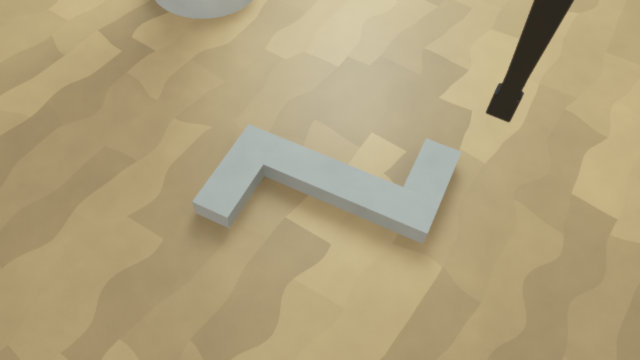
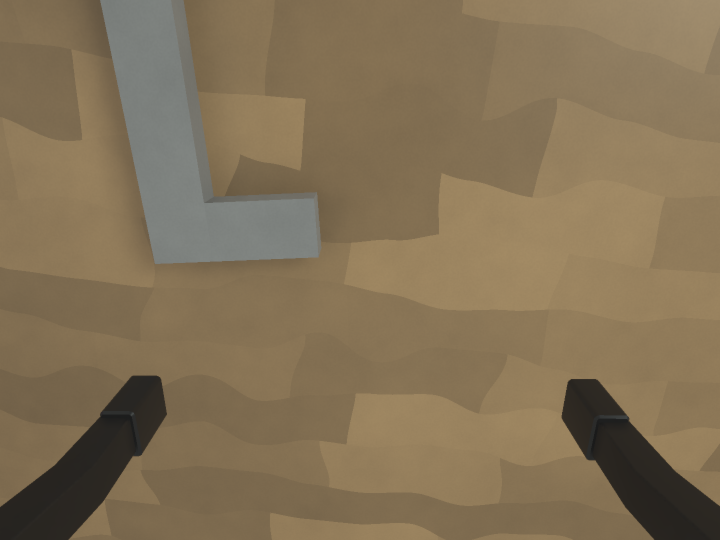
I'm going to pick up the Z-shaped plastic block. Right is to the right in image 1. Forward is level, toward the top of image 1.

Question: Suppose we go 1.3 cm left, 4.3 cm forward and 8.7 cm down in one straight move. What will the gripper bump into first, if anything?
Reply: The Z-shaped plastic block
